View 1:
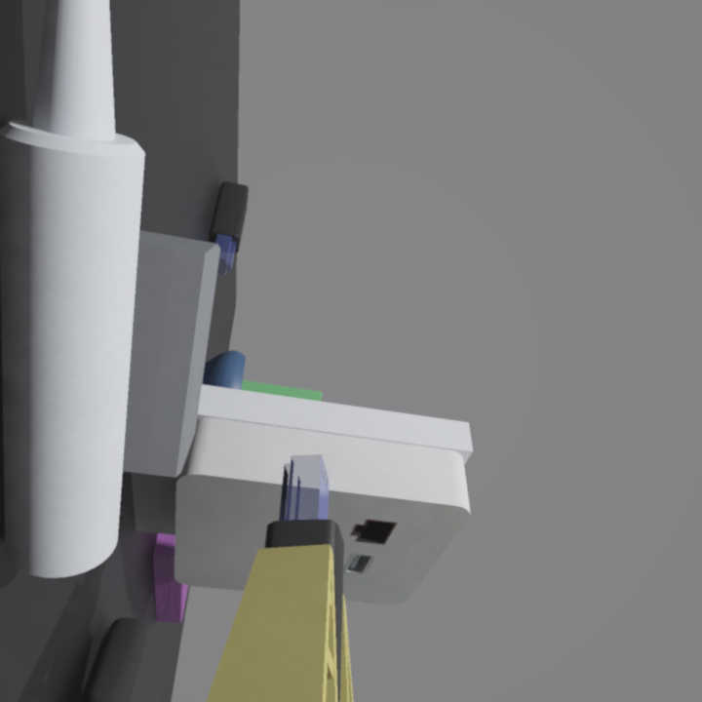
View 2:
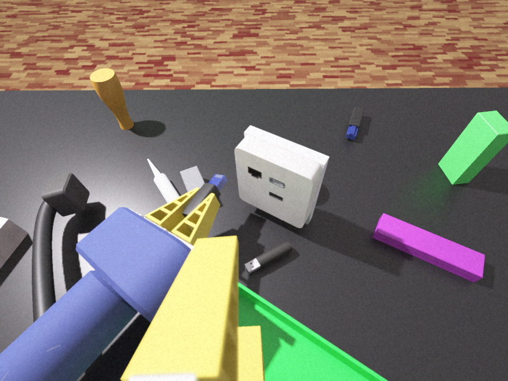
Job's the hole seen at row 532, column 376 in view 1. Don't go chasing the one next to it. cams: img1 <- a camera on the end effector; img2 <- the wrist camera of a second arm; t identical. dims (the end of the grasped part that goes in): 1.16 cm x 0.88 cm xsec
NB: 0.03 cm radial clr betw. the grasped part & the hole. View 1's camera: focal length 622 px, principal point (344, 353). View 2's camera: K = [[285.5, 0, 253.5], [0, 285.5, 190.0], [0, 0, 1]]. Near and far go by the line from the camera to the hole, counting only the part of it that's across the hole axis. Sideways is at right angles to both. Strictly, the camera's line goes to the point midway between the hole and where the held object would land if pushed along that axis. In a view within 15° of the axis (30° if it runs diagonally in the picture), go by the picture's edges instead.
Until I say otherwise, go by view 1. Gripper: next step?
Swing the grasped part's rear end 4° nearer to the camera, pivoting on its tip. Twist it 19° clockwise, as seen from its rear end. Shift the grasped part 1.6 cm to the right and 3.8 cm further from the camera. Then push it straight in.
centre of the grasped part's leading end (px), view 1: (310, 467)
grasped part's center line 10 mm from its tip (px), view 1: (308, 509)
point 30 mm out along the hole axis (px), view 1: (378, 649)
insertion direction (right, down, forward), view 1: [0.02, -0.74, 0.67]
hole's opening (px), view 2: (254, 172)
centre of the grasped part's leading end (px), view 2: (221, 176)
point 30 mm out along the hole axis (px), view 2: (235, 198)
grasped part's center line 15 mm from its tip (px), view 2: (212, 188)
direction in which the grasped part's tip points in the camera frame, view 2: [0.46, -0.72, 0.51]
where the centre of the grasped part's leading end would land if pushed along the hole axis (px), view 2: (223, 174)
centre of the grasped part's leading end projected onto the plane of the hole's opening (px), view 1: (311, 452)

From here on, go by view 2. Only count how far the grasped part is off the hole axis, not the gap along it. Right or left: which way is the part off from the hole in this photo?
It's off to the left.

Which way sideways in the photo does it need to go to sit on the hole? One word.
right
